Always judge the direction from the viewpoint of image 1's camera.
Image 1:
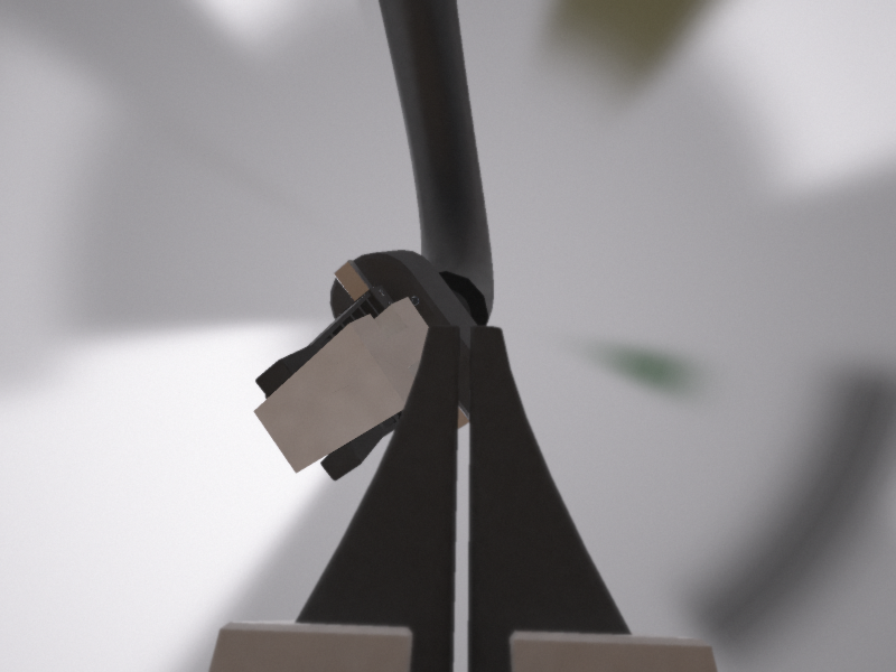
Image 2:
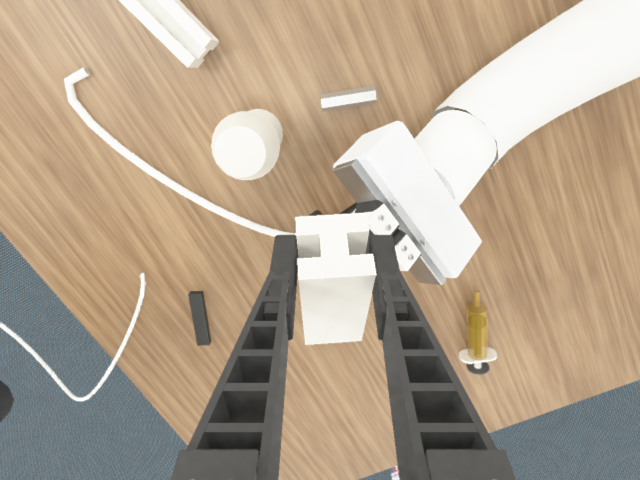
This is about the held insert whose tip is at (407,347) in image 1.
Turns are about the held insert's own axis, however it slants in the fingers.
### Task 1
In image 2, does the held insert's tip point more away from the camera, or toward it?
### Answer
Away

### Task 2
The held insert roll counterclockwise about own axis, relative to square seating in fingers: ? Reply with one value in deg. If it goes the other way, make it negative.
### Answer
-4.2
